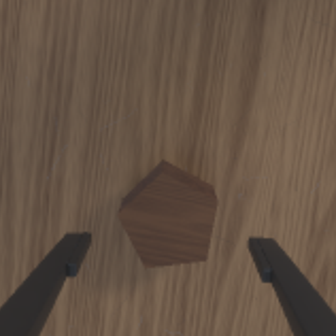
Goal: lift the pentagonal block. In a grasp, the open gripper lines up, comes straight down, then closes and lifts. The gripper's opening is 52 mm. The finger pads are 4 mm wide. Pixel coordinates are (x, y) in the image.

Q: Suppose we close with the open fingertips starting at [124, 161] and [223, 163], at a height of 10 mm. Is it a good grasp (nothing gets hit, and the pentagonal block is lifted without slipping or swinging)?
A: No.
